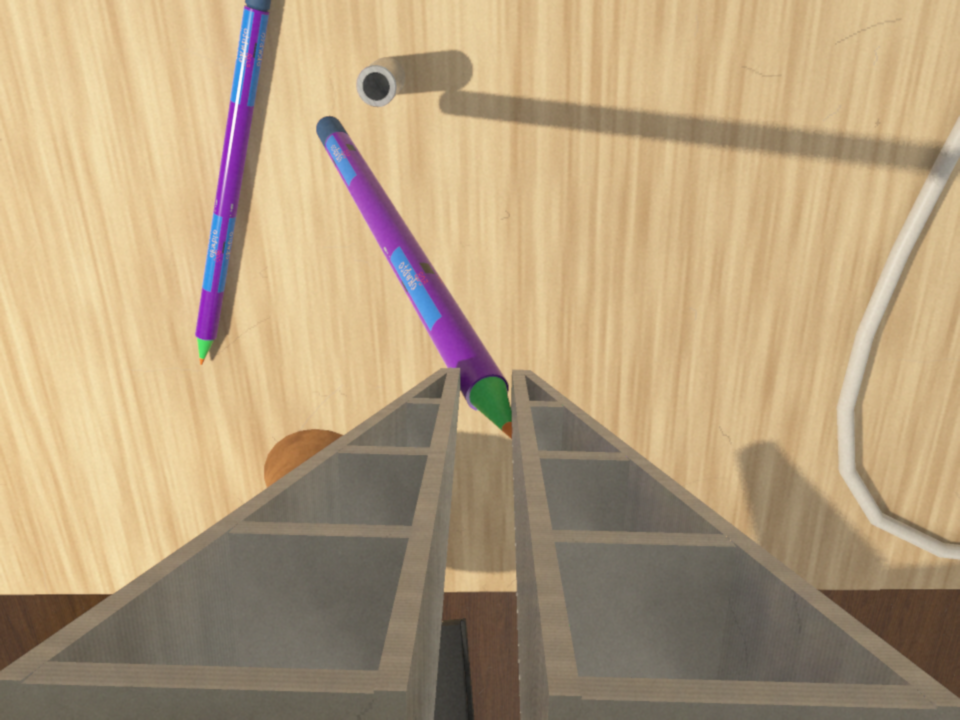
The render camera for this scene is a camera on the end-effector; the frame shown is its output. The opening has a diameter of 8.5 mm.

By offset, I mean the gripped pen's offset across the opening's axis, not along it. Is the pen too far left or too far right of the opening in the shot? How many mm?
Left, 13.4 mm
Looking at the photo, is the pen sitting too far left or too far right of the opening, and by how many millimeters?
Too far left, 13.4 mm
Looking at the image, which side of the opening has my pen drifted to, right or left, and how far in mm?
Left, 13.4 mm
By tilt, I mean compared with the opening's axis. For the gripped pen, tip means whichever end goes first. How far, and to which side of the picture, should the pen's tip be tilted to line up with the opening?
21° to the right
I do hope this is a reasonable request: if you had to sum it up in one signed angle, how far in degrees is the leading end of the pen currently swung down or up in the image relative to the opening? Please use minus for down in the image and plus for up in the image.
+10°
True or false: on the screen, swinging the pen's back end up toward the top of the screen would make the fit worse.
False
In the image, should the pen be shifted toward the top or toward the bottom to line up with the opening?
Toward the top
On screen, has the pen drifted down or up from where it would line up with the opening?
Down
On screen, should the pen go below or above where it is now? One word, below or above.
above
